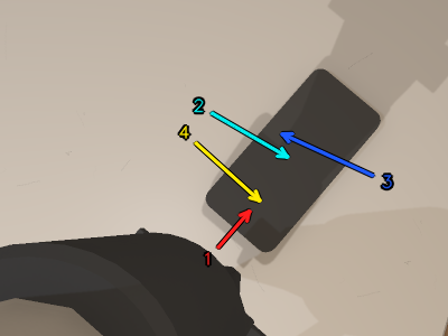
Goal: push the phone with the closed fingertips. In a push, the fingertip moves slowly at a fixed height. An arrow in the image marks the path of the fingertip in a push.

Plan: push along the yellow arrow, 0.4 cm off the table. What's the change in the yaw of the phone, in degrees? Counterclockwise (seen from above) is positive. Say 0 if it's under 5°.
23
